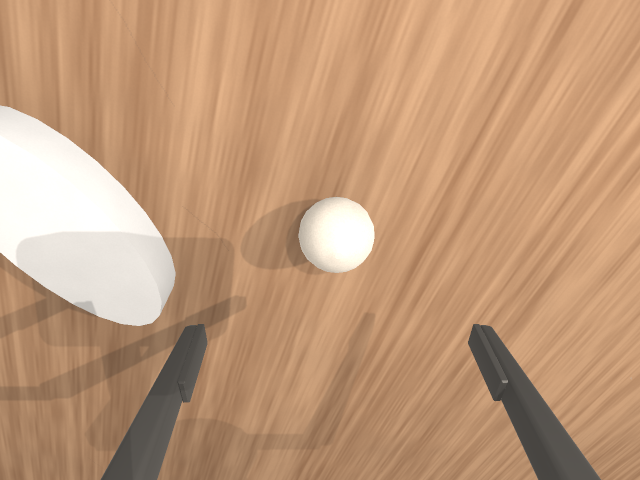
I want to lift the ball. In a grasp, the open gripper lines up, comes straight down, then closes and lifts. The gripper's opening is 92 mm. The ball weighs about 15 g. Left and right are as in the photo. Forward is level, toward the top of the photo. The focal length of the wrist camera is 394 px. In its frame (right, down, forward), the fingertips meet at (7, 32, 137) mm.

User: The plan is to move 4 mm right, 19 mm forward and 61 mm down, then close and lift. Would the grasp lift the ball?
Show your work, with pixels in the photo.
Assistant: Open fingertips: (239, 204) and (442, 205)
Their height above the table: 22 mm
Way in: clear.
The fingers overlap it by 9 mm from their tips.
They only catch its edge, so the first finger pushes it aside.
Answer: No
